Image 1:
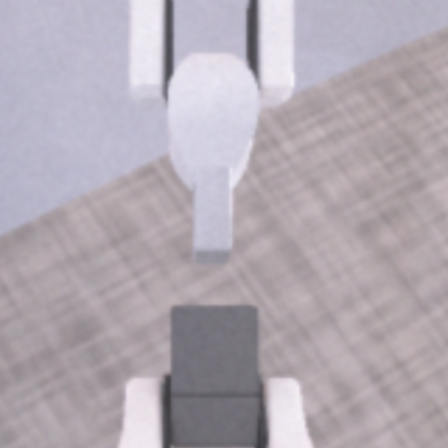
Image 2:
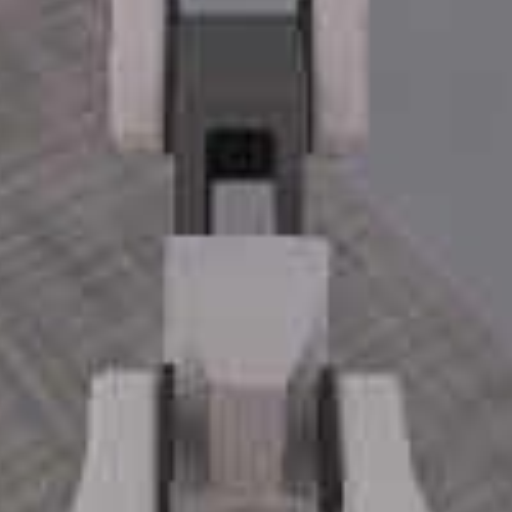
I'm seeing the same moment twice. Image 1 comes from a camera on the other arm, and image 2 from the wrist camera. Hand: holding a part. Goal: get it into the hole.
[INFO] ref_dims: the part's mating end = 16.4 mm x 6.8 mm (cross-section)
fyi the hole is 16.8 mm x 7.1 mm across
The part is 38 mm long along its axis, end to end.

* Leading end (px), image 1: (212, 257)
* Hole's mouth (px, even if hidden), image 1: (212, 313)
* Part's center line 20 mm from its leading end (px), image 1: (211, 154)
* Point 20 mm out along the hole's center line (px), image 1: (212, 209)
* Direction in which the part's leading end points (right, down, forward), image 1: [0.00, 1.00, -0.03]
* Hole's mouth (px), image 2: (239, 193)
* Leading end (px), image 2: (241, 239)
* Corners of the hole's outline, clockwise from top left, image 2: (210, 132), (271, 132), (267, 253), (209, 252)
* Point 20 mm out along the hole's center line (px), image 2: (242, 283)
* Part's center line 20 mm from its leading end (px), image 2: (244, 337)
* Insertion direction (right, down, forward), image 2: [0.01, -0.60, 0.80]
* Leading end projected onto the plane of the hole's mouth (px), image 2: (240, 193)
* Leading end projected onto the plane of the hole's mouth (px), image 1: (212, 313)
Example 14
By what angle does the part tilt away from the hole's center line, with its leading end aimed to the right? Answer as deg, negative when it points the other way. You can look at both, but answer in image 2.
0.0
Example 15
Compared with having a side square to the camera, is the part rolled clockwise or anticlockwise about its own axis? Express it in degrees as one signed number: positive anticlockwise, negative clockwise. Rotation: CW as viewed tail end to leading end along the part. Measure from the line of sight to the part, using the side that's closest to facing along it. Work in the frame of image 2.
-2.6
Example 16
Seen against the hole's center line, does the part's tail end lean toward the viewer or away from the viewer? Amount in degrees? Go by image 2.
0.0 deg
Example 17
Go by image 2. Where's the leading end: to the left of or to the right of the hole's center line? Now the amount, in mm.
0.1 mm right
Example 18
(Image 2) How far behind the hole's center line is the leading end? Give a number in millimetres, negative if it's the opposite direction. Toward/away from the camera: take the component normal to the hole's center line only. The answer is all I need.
0.0
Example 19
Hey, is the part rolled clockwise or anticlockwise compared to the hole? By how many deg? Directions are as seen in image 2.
0.0 deg
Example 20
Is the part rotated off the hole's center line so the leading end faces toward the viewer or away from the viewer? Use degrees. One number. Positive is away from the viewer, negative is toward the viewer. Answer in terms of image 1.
0.0
